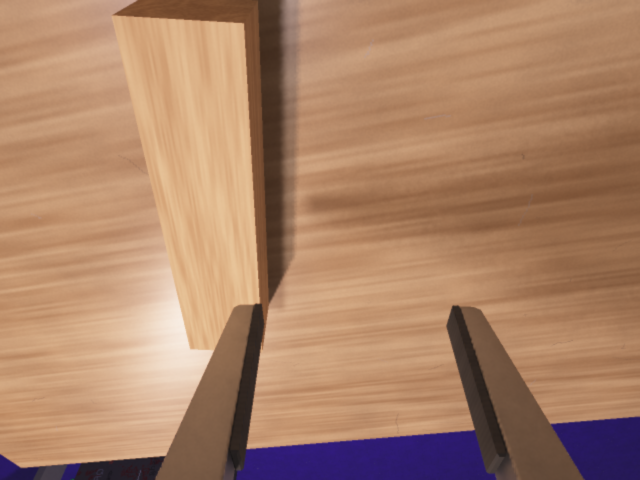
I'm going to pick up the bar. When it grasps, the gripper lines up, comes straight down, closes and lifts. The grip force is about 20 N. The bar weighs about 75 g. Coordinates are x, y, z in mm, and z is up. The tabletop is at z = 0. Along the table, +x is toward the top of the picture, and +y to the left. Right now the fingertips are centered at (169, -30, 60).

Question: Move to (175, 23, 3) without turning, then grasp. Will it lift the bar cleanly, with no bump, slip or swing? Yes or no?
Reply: Yes

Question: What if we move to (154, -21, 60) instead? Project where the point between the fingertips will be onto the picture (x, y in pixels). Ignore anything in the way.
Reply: (327, 344)

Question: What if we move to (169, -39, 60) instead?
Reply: (386, 314)
